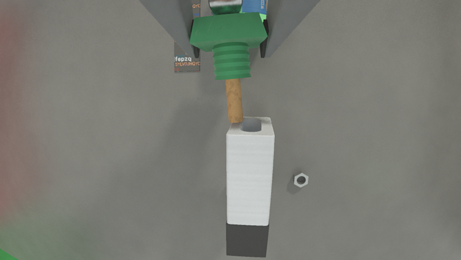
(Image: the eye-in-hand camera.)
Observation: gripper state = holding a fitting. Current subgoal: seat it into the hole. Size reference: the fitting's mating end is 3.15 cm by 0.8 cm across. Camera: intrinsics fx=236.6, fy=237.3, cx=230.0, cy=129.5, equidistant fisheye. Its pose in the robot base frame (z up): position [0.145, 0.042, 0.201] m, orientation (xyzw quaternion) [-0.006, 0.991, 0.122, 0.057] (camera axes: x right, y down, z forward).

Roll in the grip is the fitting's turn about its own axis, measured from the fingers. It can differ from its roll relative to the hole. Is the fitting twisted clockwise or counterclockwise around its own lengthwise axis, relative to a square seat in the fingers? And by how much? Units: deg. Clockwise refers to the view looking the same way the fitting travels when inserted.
Clockwise, 2 deg
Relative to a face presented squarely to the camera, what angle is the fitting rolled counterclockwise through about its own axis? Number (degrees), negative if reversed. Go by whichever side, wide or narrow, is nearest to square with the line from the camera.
-1
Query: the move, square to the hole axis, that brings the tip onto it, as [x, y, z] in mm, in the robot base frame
[-9.6, 0.0, 8.6]
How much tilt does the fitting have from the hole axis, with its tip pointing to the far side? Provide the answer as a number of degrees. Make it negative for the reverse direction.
+1
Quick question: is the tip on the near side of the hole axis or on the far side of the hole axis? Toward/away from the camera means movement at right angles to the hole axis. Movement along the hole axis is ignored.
Far side
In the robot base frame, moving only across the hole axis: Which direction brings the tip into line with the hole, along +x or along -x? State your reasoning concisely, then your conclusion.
Move right ≈ 9.1 mm, along [-1.00, 0.00, -0.06]
Move to the far side ≈ -9.2 mm, along [0.06, 0.00, -1.00]
x: 9.1 × -1.0 + -9.2 × 0.06 = -9.7 mm
Answer: -x
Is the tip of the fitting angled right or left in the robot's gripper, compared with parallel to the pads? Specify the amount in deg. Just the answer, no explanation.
Right, 5 deg
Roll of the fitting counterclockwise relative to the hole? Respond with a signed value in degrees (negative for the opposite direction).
+5
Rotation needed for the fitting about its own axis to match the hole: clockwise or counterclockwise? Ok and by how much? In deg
Clockwise, 5 deg
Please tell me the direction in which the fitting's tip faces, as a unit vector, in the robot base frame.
[-0.08, 1.00, -0.01]
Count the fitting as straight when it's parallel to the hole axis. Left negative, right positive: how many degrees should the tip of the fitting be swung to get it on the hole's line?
-5°
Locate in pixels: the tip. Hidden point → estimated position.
[236, 117]
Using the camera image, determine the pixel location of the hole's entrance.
[251, 124]
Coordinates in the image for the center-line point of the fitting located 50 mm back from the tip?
[229, 33]
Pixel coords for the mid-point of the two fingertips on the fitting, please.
[229, 51]
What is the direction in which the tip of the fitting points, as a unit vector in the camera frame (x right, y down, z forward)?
[0.08, 0.97, 0.25]
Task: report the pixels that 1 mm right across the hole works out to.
1.8
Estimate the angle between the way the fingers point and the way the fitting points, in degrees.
52 deg
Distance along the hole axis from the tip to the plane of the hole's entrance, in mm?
2.2 mm
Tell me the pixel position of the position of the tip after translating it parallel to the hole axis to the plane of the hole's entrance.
[236, 120]
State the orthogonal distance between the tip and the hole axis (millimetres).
12.9 mm
